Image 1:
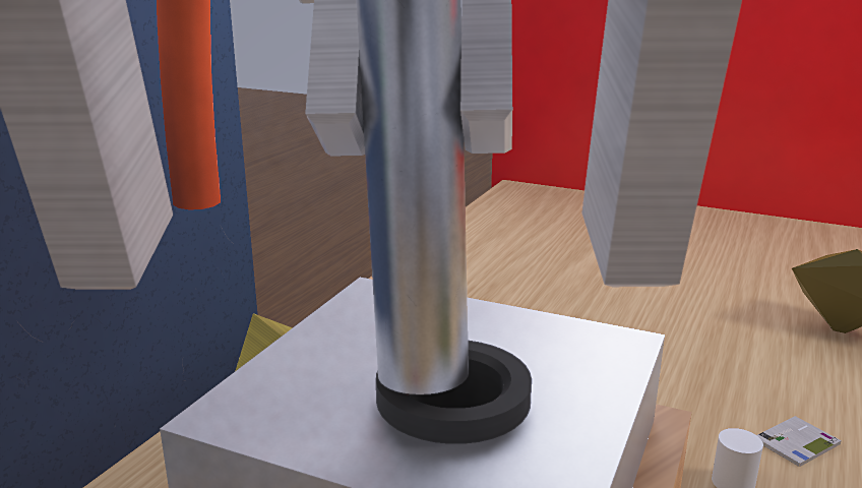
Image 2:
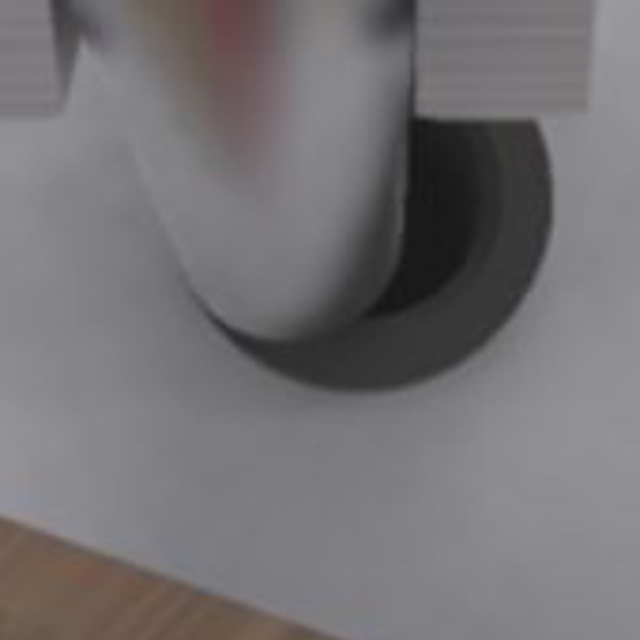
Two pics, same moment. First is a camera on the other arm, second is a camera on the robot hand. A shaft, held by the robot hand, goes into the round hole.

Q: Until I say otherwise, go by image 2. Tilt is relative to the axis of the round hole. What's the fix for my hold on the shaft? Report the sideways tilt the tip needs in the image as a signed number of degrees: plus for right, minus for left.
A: -2°
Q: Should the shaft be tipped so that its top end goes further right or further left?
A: right
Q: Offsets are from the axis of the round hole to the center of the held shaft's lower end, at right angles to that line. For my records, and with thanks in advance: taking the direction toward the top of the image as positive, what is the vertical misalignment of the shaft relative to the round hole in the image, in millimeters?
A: -4.9 mm
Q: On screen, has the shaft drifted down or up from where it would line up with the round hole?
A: Down
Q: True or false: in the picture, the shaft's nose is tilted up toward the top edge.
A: False
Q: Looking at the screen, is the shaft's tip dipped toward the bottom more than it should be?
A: Yes
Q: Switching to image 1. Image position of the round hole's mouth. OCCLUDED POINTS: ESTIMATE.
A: (453,376)
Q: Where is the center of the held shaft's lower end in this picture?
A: (423,373)
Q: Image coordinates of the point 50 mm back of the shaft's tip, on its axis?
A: (416,191)
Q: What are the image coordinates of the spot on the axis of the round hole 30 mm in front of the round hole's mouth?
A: (455,276)
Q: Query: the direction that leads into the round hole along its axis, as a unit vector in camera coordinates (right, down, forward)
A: [0.00, 0.93, 0.37]
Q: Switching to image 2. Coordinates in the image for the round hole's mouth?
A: (361,191)
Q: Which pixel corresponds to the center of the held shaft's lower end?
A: (289,229)
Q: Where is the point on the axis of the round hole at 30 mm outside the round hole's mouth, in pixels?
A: (372,127)
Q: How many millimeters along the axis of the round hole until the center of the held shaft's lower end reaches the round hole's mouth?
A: 3.5 mm
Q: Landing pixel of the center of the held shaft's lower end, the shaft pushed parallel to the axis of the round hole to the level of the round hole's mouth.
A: (289,234)
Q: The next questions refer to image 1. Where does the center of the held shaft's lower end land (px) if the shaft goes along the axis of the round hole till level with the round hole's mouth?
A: (423,384)
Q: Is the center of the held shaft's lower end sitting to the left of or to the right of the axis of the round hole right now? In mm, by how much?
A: Left, 8.3 mm
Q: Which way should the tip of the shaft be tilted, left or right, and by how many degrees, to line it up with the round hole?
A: Left, 2 degrees
